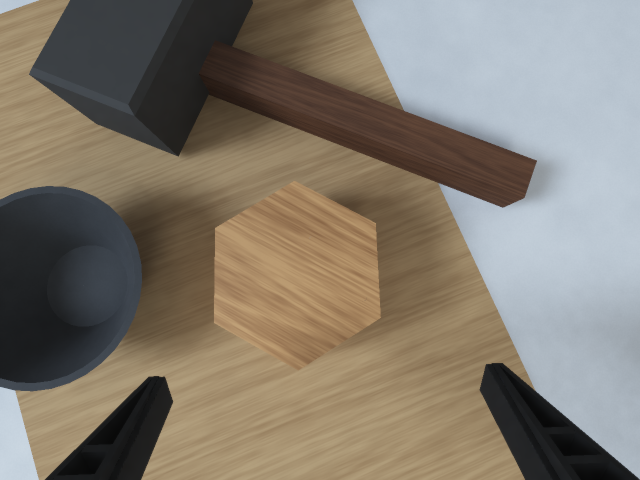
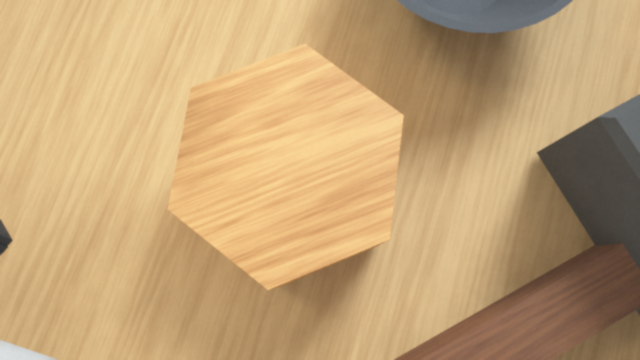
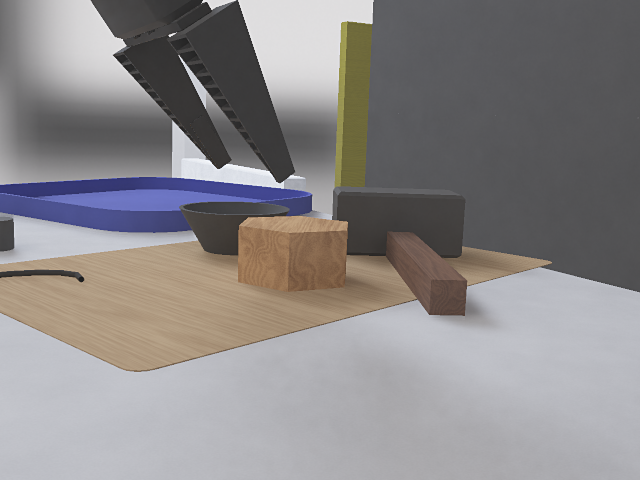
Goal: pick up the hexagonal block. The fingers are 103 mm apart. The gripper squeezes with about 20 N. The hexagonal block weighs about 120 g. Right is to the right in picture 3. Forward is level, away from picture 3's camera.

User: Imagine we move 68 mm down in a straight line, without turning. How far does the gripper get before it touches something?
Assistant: All the way
